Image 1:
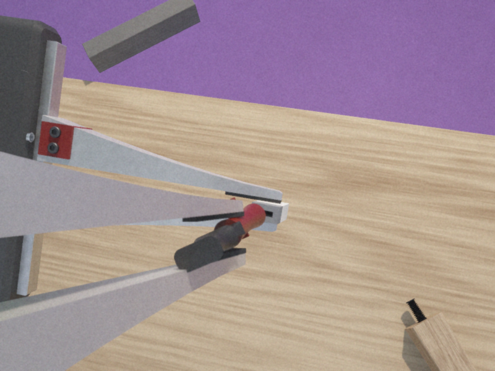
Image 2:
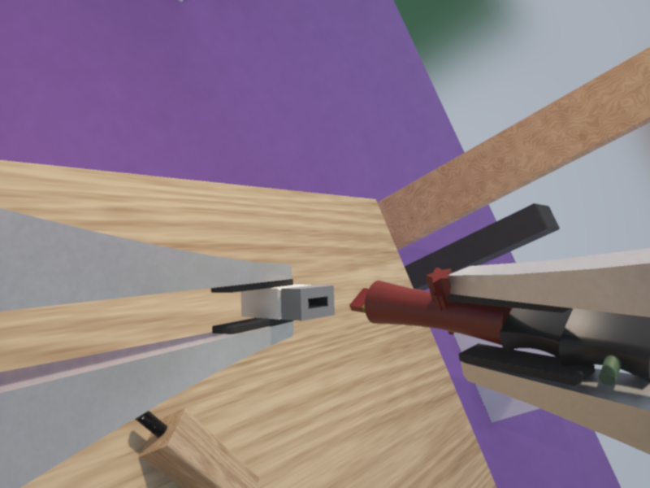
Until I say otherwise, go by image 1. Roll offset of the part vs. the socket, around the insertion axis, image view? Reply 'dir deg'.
ccw 34.2

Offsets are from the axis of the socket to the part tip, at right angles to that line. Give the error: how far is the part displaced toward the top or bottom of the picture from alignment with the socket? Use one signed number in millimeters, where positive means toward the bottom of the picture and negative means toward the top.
-1.3 mm

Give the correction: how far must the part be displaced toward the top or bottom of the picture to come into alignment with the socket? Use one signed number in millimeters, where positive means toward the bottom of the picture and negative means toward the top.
+1.3 mm

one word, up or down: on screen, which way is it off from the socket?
up

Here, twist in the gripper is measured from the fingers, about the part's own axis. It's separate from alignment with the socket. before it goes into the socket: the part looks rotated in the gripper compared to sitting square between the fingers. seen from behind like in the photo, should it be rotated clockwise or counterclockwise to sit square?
clockwise

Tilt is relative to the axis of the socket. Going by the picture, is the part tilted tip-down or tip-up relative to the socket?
tip-up

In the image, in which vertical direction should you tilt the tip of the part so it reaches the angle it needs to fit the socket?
Down
